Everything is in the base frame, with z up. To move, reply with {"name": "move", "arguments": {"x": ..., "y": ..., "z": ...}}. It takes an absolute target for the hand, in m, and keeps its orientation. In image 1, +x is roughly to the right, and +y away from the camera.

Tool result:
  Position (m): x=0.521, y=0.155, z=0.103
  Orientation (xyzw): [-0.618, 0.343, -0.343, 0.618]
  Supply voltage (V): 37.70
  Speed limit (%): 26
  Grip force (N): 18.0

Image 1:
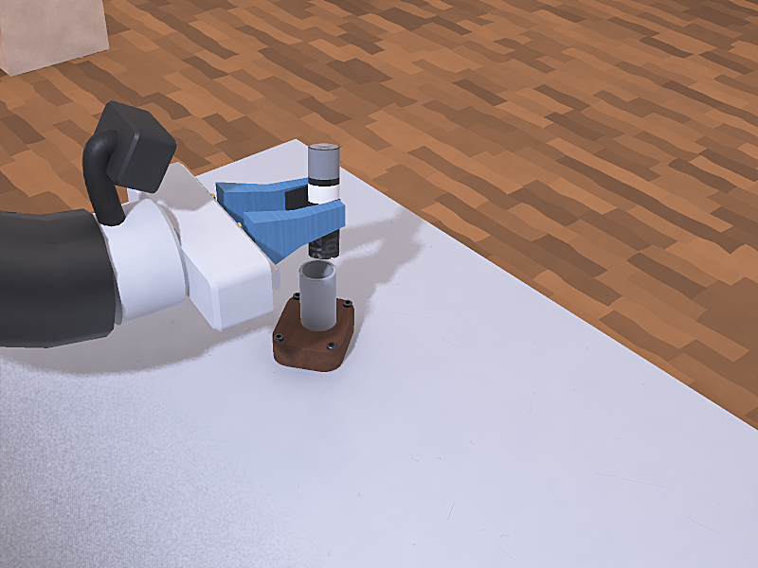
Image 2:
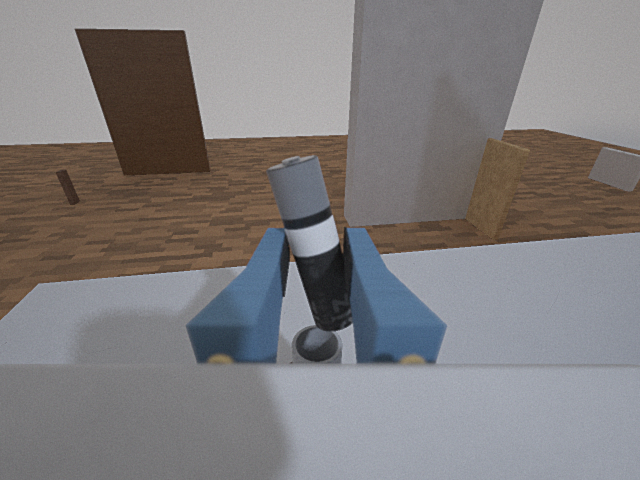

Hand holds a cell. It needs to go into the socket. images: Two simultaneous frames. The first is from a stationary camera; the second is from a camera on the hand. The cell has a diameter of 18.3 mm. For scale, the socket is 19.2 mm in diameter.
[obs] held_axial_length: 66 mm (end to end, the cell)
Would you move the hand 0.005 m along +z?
{"name": "move", "arguments": {"x": 0.521, "y": 0.155, "z": 0.108}}
